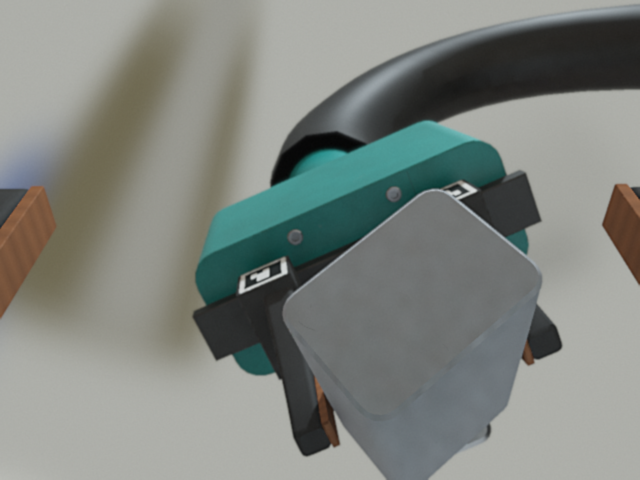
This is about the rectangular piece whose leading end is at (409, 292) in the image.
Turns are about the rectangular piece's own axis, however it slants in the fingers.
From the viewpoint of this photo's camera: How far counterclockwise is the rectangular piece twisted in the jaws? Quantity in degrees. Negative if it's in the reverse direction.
+19
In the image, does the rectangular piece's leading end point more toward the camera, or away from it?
Toward
